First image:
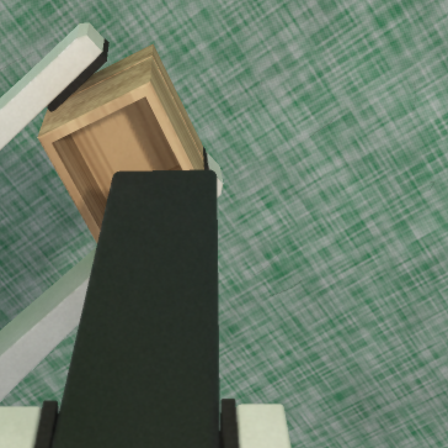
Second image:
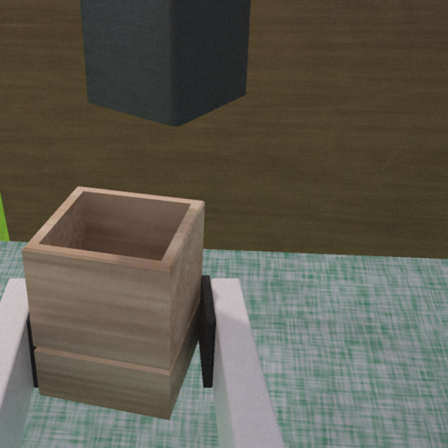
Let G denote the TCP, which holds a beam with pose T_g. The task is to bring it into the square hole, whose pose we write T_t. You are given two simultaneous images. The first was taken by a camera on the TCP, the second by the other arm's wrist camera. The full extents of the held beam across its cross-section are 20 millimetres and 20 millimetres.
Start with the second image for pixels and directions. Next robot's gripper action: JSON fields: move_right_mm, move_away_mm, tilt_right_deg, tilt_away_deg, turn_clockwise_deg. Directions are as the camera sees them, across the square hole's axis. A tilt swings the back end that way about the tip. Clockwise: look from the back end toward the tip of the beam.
{"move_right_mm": -8.9, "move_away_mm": -4.4, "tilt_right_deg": 1, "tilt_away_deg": 1, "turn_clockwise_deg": -25}
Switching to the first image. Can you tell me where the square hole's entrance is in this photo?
(122, 166)
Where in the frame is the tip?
(165, 220)
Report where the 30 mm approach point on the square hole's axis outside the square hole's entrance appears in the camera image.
(115, 219)
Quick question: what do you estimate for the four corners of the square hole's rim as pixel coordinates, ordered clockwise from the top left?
(51, 142), (145, 96), (192, 189), (101, 231)
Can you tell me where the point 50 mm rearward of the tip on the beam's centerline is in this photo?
(154, 338)
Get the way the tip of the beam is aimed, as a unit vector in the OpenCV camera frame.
[0.02, -0.51, 0.86]
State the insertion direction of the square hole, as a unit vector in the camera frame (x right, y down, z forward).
[0.00, -0.51, 0.86]
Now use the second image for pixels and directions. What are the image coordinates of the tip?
(167, 97)
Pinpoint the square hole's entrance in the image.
(118, 222)
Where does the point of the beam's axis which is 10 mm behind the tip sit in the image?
(166, 37)
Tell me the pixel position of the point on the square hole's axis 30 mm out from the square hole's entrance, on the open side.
(112, 54)
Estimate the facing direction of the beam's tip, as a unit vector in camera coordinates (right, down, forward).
[0.02, 0.84, 0.54]
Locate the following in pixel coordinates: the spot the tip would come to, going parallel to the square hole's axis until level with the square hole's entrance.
(166, 211)
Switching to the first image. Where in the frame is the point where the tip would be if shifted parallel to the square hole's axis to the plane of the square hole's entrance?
(166, 182)
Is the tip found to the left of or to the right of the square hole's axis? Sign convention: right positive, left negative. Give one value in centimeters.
0.95
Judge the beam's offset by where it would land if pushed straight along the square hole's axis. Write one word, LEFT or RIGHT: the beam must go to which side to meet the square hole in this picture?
LEFT
